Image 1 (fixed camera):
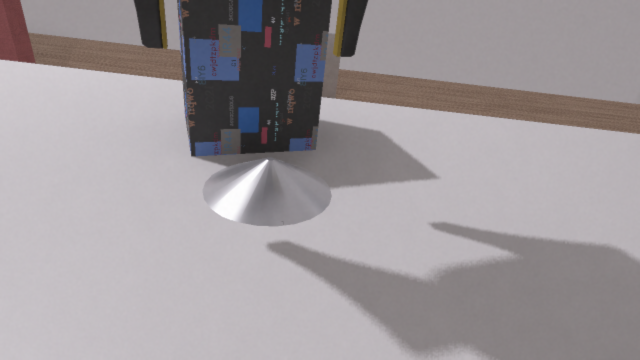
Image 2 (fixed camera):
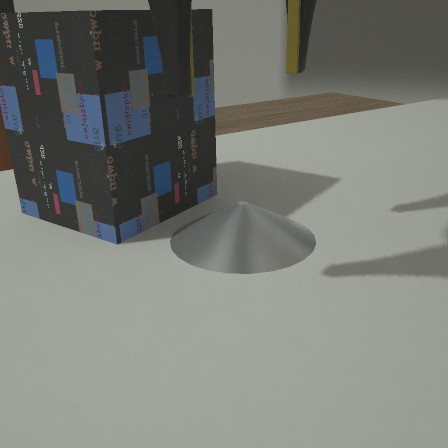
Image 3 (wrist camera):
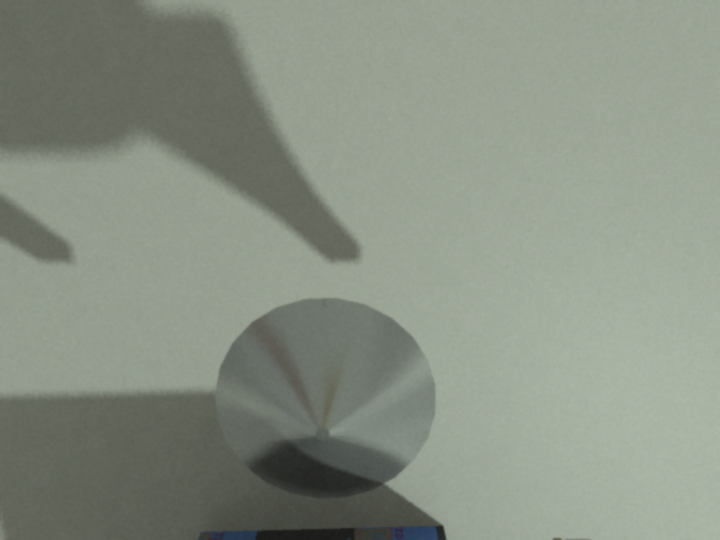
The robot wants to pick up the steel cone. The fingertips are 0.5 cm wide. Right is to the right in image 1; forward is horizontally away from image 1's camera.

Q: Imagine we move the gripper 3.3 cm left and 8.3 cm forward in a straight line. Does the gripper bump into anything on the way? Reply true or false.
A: true
